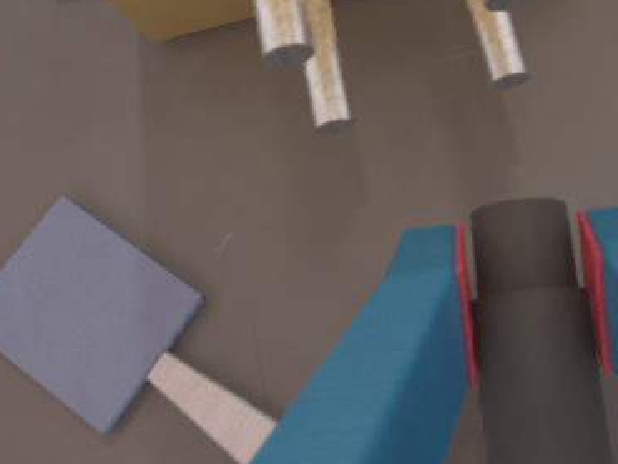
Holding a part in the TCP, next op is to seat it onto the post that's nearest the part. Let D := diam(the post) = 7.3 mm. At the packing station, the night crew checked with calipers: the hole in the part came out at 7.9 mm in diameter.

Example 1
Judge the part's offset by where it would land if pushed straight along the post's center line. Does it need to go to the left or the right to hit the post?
right
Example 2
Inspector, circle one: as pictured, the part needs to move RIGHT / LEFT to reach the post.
Right
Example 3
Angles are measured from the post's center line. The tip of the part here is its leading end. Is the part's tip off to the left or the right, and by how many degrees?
The right, 9°
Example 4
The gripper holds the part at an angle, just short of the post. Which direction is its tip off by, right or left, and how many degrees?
Right, 9 degrees
